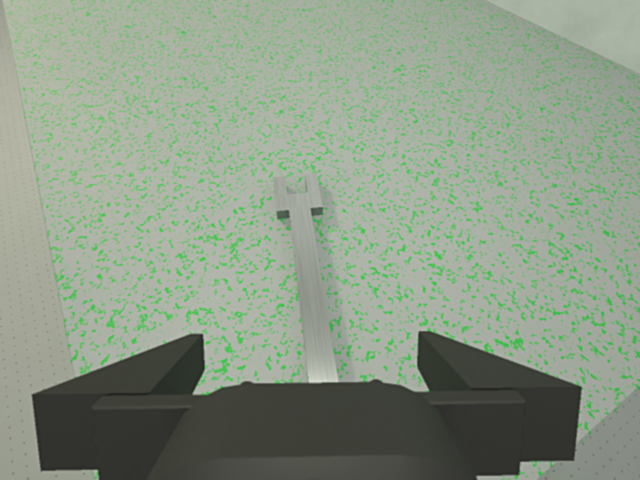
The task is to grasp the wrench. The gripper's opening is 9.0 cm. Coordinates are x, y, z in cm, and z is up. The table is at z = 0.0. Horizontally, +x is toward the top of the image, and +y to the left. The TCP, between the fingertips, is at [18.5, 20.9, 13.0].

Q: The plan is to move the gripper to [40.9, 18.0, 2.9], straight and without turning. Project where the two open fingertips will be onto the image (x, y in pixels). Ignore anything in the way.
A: [298, 169] and [387, 169]

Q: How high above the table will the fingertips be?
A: 2.9 cm

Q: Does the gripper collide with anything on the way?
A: No
